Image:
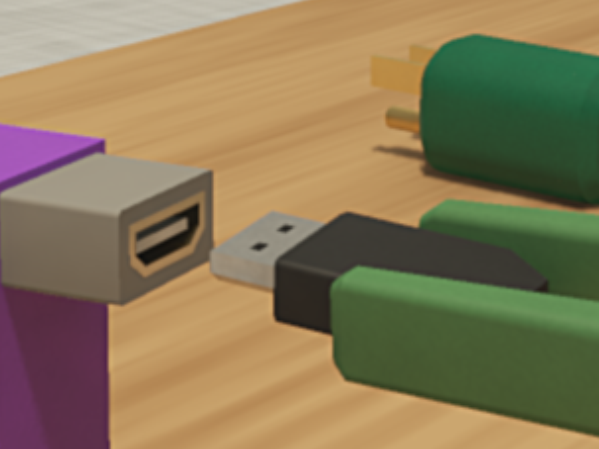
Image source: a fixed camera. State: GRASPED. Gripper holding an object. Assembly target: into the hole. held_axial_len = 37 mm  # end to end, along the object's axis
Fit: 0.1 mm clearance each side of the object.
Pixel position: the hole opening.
[167, 236]
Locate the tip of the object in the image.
[239, 247]
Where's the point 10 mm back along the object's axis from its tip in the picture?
[316, 266]
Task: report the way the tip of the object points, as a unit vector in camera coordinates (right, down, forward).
[-0.93, -0.19, 0.31]
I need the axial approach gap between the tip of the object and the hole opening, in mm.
10 mm
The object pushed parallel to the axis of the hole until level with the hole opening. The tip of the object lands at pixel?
[167, 236]
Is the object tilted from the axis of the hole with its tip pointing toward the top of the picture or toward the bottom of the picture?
Up
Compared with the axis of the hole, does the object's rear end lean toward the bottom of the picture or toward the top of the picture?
Down
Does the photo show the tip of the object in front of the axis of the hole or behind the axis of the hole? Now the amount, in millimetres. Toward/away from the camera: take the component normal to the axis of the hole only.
0 mm
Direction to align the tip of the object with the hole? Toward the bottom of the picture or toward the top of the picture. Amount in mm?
0 mm
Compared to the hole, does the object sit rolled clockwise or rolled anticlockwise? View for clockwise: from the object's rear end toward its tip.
Anticlockwise
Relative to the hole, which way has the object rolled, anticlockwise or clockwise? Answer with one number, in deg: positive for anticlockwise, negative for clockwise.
+5
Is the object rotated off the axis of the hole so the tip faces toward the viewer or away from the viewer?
Toward
